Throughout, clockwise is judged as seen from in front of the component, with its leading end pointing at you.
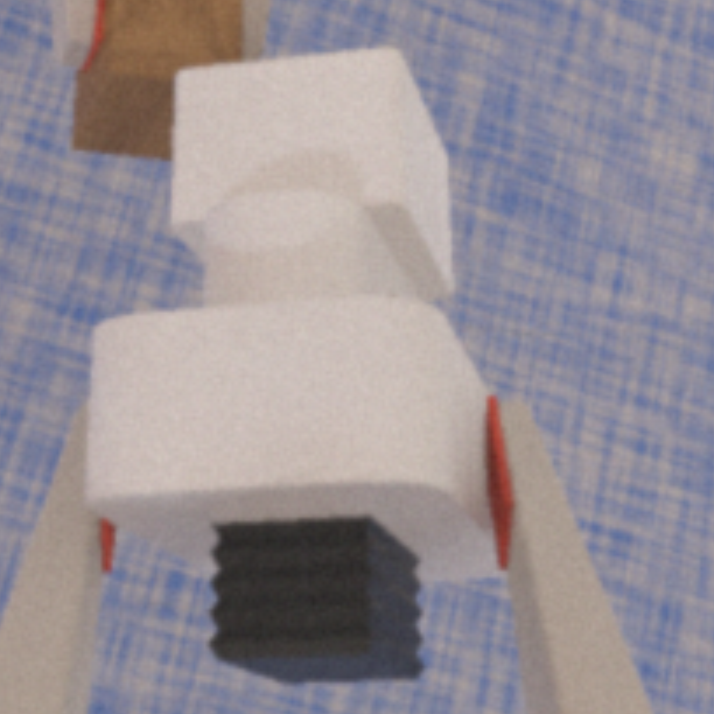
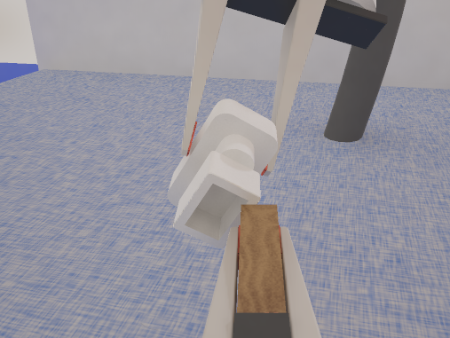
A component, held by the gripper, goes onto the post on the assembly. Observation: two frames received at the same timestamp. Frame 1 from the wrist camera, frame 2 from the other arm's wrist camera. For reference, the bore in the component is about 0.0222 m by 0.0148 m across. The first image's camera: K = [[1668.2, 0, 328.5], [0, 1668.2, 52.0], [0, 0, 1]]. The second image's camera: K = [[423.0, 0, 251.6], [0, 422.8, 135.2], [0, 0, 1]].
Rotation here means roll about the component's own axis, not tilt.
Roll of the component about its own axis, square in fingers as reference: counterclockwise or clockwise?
clockwise
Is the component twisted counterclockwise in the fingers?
no
